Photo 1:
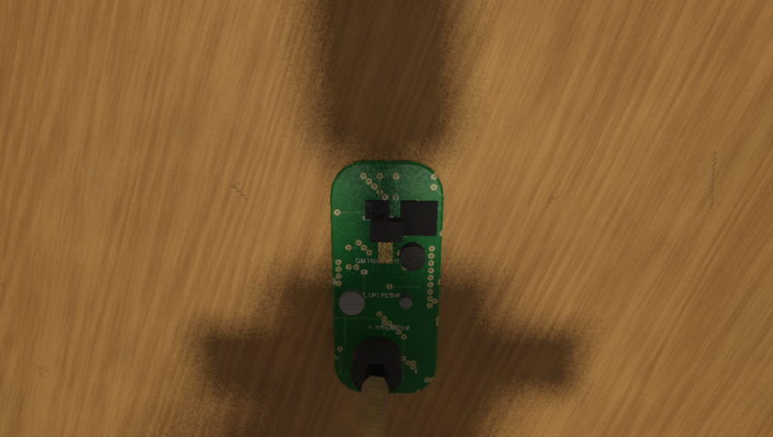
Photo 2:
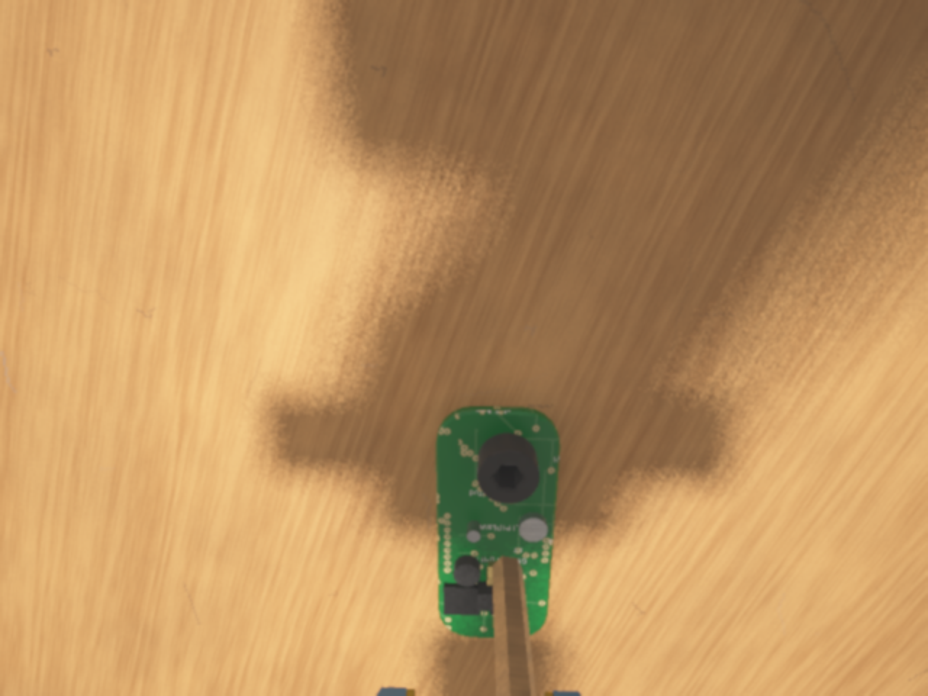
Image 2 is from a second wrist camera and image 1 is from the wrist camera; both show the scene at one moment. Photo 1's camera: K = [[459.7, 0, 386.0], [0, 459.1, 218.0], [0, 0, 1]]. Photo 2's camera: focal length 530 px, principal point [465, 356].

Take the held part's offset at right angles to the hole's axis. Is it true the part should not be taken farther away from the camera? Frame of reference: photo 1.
No
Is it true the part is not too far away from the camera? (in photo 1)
Yes
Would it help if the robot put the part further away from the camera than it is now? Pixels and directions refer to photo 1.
Yes
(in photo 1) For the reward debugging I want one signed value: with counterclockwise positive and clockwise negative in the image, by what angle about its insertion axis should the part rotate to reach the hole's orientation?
9°
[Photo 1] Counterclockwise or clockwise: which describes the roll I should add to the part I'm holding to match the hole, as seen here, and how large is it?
Counterclockwise, 9°.
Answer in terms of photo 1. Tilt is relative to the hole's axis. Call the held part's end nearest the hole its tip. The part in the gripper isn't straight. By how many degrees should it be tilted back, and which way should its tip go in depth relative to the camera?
2°, tip away from the camera
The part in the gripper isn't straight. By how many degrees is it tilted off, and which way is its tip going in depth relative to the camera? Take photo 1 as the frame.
2°, tip toward the camera
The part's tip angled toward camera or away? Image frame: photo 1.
toward
